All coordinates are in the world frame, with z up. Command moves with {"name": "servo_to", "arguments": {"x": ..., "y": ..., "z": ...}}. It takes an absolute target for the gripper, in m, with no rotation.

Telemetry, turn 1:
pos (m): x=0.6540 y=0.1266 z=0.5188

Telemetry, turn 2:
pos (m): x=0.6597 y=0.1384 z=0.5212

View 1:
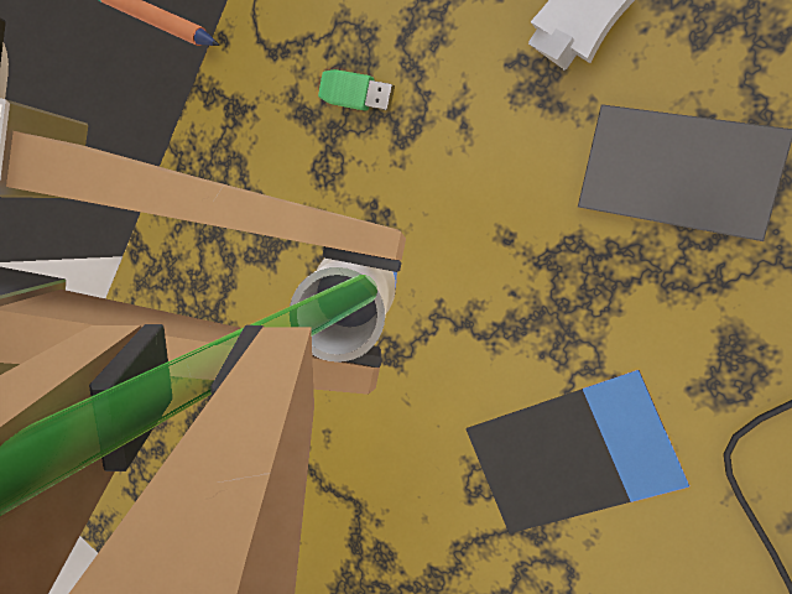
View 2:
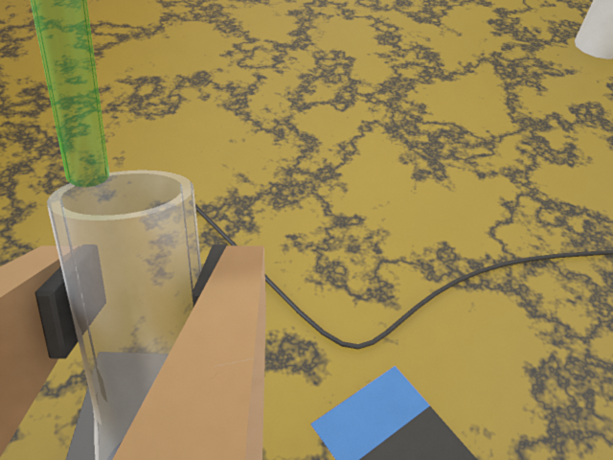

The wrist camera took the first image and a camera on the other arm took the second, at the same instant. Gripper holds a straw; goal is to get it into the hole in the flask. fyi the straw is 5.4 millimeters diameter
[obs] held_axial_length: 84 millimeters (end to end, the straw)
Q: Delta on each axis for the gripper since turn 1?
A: x=0.0057 y=0.0118 z=0.0024

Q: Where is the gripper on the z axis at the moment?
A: 0.5212
